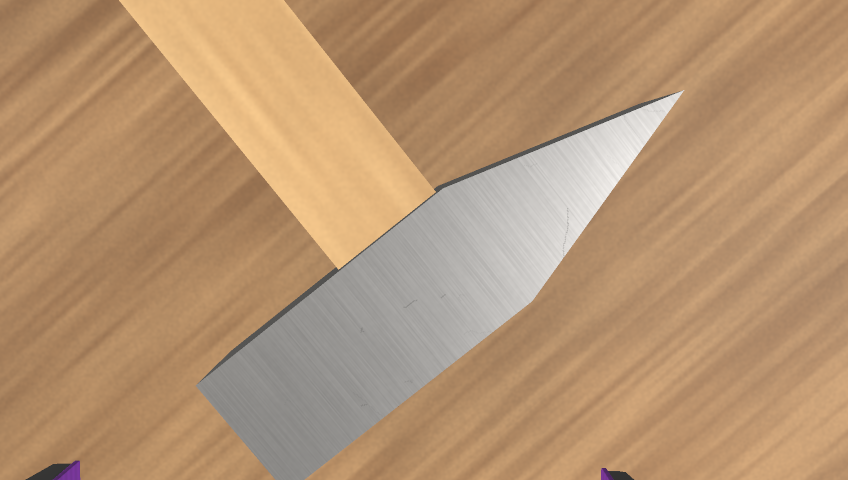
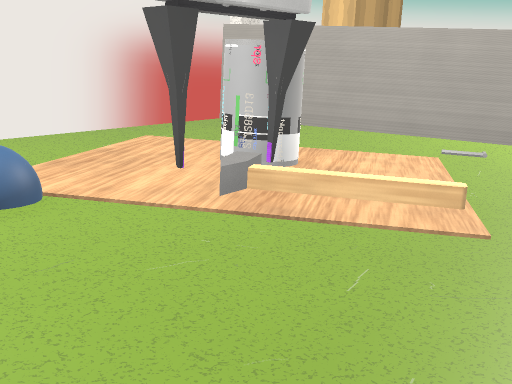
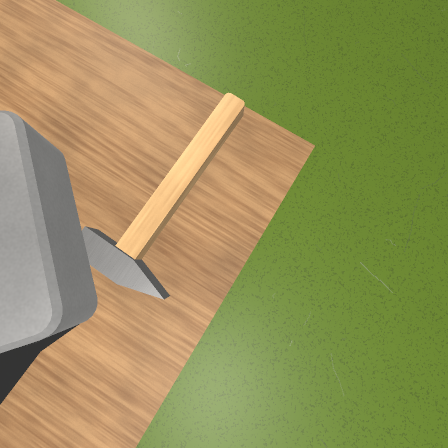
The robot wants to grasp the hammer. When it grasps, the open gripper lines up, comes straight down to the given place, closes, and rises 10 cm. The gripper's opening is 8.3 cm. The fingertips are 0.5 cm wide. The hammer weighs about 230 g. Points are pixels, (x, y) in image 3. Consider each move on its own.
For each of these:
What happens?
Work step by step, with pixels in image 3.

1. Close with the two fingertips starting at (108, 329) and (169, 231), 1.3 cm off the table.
Way in: clear.
The fingers overlap it by 0.7 cm from their tips.
Width at the pads: 1.5 cm
Once gripped, the pads press on it about 15° from head-on.
Weight: about 230 g
Center of mass: (124, 251), 2.5 cm horizontally from the middle of where it's gripped
The pads can hold that.
Answer: It's held firmly, and lifts cleanly.

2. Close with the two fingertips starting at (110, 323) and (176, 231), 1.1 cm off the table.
Way in: clear.
The fingers overlap it by 1.0 cm from their tips.
Width at the pads: 1.5 cm
Once gripped, the pads press on it about 15° from head-on.
Weight: about 230 g
Center of mass: (124, 251), 2.6 cm horizontally from the middle of where it's gripped
The pads can hold that.
Answer: It's held firmly, and lifts cleanly.

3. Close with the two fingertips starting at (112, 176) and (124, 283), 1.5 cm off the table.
Way in: a finger hits the hammer at (124, 283).
Answer: A finger hits the hammer on the way in.
